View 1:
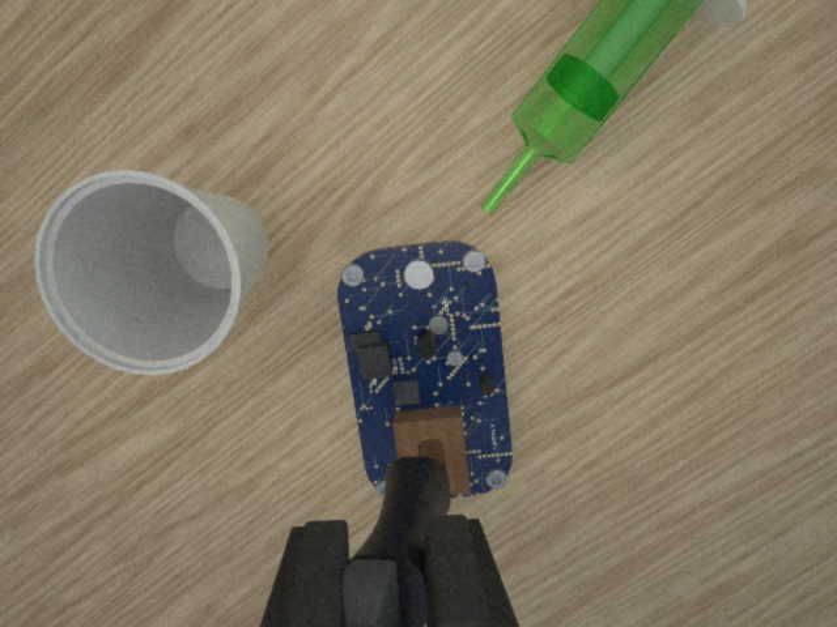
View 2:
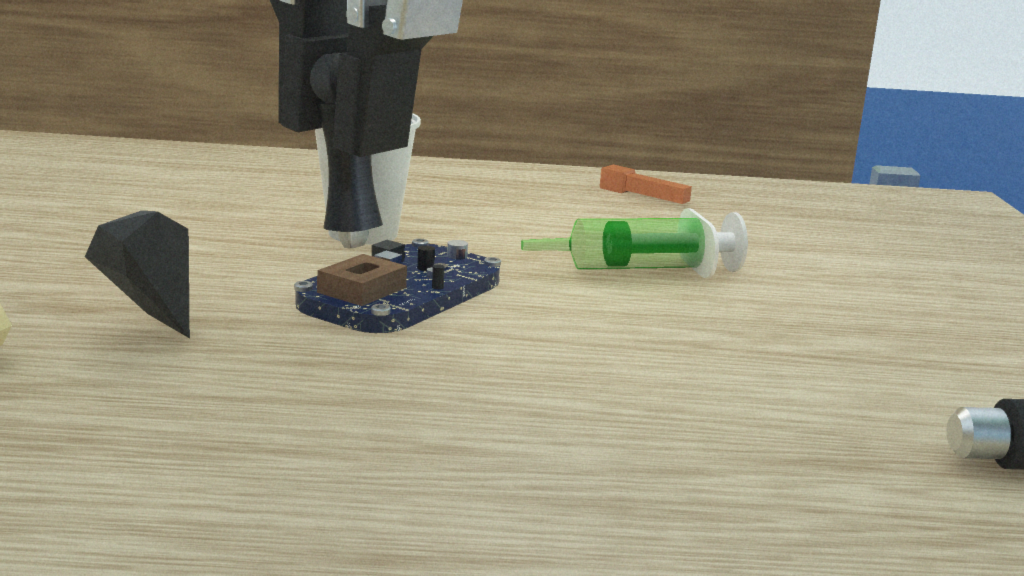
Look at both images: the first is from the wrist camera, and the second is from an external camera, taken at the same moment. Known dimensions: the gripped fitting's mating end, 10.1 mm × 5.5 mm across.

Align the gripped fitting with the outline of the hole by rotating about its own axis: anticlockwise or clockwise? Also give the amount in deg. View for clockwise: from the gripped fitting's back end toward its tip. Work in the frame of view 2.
2° anticlockwise

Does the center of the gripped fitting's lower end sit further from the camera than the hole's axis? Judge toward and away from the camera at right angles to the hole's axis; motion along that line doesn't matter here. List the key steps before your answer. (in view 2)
View 2: tip at (354, 246), hole at (362, 267)
View 1: tip at (421, 476), hole at (432, 458)
Let g be the gap along the axis, d the offset away from view 2's camera, and s the offset to the right in view 2
s ≈ -2.9 mm
In view 2 it looks 7.1 mm out along the axis: 0.95 g + 0.32 d = 7.1
In view 1 it looks 4.8 mm out along the axis: 0.47 g - 0.59 d - 0.65 s = 4.8
Solving: g = 7.2 mm, d = 0.8 mm
=> Yes

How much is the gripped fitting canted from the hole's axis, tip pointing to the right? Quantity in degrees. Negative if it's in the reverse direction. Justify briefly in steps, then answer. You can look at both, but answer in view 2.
Tip at (354, 246)
20 mm back along its center line: (351, 186)
If it were straight, that would be at (355, 188)
The difference has a component of 4.3 px to the left
At about 3.09 px/mm, that's 4.3 / 3.09 = 1.4 mm
Its back end leans asin(1.4 / 20) = 4° that way, so its tip points to the right
=> 4

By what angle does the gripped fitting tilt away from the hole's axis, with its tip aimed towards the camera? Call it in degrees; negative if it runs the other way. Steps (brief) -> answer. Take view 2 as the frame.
Tip at (354, 246)
20 mm back along its center line: (351, 186)
If it were straight, that would be at (355, 188)
The difference has a component of 1.6 px further from the camera
At about 0.8 px/mm, that's 1.6 / 0.8 = 2.0 mm
Its back end leans asin(2.0 / 20) = 6° that way, so its tip points nearer to the camera
=> 6

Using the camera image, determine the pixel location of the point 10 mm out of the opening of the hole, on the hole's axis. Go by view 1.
(431, 477)

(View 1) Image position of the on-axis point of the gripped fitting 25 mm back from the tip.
(405, 530)

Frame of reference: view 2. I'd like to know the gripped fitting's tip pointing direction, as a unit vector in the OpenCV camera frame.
[0.02, 0.97, 0.25]

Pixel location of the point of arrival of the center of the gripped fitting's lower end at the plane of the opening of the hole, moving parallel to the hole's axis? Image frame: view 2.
(354, 266)

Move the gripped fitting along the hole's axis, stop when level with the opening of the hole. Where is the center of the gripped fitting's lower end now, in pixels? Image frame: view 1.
(422, 463)
